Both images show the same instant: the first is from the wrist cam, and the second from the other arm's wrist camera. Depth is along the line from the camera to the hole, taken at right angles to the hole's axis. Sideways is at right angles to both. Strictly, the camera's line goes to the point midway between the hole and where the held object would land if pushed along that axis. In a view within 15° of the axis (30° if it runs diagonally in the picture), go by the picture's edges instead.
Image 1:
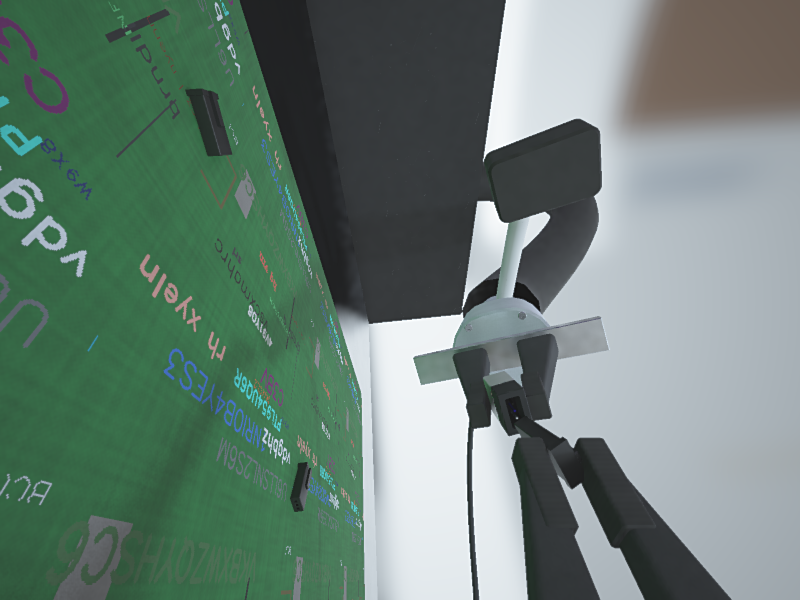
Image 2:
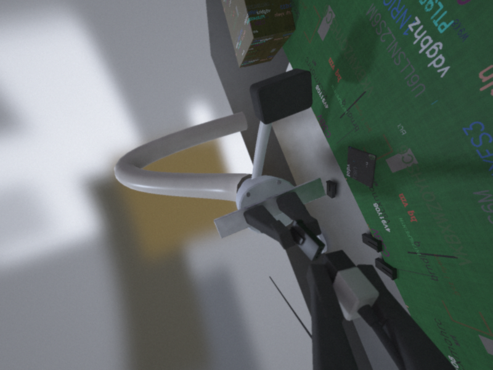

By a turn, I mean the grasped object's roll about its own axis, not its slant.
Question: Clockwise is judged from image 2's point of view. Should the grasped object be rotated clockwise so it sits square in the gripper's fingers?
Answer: no
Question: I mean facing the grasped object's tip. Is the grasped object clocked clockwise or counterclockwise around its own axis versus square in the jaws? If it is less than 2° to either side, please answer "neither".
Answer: clockwise
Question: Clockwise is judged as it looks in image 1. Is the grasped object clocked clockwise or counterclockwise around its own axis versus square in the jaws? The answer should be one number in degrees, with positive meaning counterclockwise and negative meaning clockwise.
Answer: 30
